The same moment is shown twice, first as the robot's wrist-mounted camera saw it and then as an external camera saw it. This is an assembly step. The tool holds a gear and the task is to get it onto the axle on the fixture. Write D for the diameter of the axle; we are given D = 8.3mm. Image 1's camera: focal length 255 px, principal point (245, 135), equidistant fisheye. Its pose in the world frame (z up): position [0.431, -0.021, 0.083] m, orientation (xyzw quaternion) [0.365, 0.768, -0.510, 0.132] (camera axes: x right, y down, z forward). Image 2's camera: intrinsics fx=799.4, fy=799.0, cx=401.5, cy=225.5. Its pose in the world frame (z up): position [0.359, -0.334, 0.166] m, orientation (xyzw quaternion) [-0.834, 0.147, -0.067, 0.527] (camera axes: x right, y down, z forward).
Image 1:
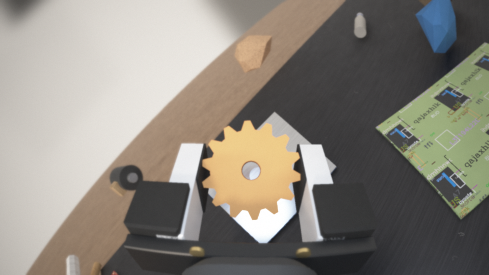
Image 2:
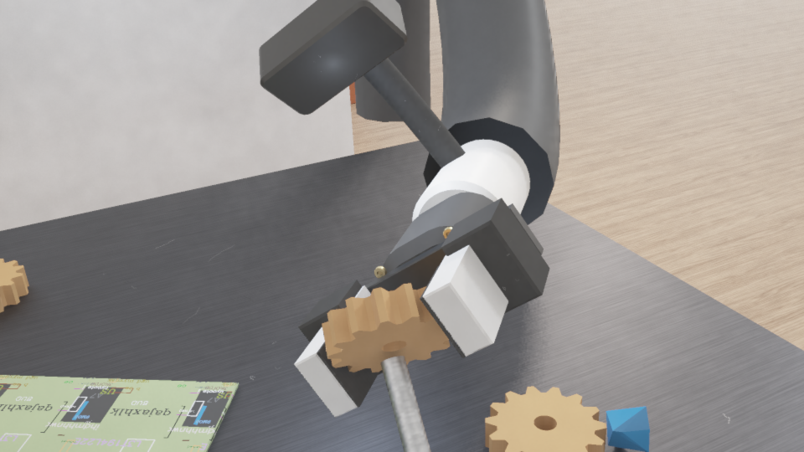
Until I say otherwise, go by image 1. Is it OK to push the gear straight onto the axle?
No. Swing the gear's rear end 2 deg left and 9 deg up in the image, pivoting on its leading end. Move the gear 3.2 mm right and 1.8 mm down in the image. Then guide it straight on.
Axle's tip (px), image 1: (257, 175)
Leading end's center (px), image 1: (251, 170)
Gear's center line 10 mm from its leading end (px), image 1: (251, 170)
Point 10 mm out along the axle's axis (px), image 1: (257, 172)
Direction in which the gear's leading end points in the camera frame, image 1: [0.02, 0.15, 0.99]
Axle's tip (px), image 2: (392, 360)
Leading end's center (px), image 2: (394, 346)
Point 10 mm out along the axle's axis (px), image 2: (384, 331)
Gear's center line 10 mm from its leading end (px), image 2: (388, 318)
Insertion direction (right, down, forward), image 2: [0.26, 0.90, -0.35]
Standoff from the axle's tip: 3.6 mm
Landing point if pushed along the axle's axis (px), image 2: (397, 356)
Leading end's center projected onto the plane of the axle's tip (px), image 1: (251, 172)
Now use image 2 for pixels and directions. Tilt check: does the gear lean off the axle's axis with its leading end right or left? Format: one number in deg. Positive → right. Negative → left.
-3
